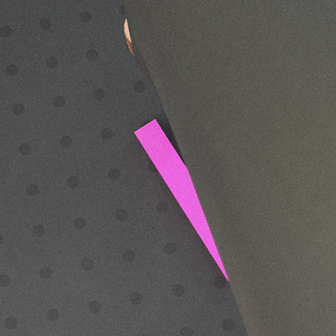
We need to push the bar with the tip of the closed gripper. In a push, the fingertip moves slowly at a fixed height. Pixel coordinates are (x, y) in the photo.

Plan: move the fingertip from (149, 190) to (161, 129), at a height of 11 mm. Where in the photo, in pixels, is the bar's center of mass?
(193, 203)

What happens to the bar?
It slides, and turns clockwise by about 15° (seen from above).
